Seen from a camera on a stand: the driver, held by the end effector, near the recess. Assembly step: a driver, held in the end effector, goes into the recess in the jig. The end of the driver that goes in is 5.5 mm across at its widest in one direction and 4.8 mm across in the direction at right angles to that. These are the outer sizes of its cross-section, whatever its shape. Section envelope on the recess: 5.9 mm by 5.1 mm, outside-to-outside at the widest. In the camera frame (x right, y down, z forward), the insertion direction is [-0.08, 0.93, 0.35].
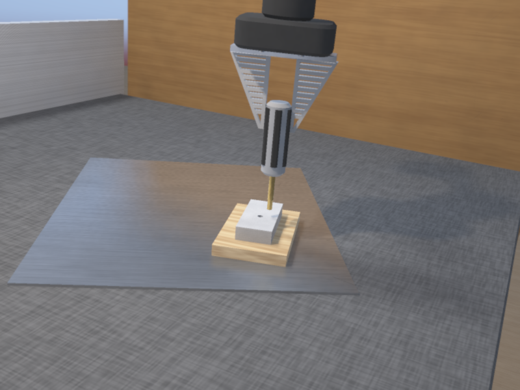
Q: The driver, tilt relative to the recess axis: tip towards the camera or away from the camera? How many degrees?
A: 0°
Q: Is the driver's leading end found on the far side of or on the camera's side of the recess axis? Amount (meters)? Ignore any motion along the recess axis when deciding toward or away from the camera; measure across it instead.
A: Can't tell exactly from this view: somewhere between 0.008 m to the camera's side and 0.003 m to the far side. A closer look or another angle would help.
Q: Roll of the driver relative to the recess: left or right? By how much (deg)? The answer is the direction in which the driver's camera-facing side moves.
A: Can't tell exactly from this view: probably between 27° left and 54° right. A closer look or another angle would help.
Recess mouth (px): (260, 216)
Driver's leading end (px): (269, 209)
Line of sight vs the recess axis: 67°
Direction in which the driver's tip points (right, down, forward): [-0.08, 0.93, 0.35]
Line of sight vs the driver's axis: 68°
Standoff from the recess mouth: 0.008 m
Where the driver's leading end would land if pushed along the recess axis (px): (268, 217)
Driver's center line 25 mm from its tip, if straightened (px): (271, 185)
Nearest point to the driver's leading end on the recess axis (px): (261, 208)
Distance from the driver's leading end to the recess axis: 0.008 m
